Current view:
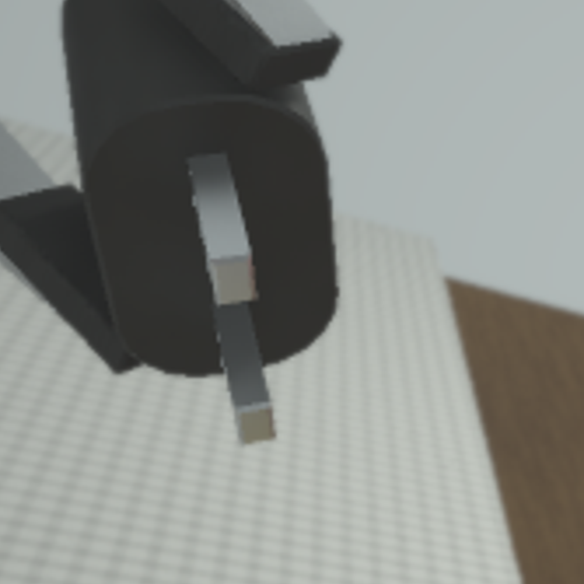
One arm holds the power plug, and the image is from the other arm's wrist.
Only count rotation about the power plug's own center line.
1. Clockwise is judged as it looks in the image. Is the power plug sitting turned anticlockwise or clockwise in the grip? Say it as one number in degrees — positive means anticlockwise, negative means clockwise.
24

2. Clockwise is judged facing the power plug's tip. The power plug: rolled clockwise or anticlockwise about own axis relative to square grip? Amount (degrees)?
anticlockwise, 24 degrees

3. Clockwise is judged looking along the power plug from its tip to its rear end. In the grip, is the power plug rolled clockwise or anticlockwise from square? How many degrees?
anticlockwise, 24 degrees
